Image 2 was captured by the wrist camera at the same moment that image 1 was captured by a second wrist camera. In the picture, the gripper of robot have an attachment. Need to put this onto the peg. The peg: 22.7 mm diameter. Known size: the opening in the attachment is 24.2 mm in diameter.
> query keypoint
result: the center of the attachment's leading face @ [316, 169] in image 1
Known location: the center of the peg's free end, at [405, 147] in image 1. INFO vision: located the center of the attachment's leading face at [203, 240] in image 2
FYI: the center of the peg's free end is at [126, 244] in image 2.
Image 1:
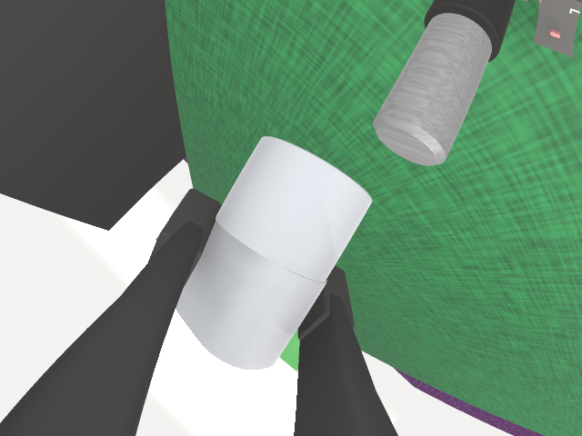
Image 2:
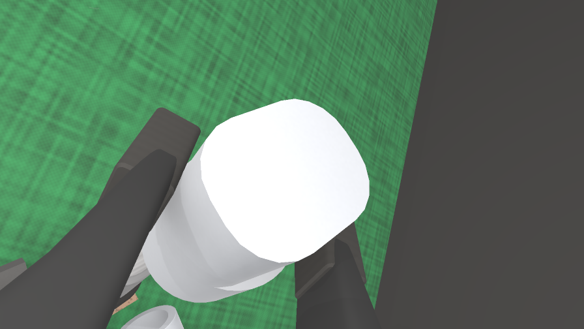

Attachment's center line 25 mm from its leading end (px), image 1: [268, 253]
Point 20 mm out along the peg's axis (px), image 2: [138, 226]
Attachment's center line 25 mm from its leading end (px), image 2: [239, 213]
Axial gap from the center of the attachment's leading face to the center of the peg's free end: 18.8 mm
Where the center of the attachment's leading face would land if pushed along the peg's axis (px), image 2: [185, 254]
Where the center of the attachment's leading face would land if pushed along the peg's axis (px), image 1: [351, 111]
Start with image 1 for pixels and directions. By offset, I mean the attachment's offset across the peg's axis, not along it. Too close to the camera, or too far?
Too close.
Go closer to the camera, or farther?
Farther.
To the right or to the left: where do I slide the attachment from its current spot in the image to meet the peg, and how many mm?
To the right, 17.5 mm
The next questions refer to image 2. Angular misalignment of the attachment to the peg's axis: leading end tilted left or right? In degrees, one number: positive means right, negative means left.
0
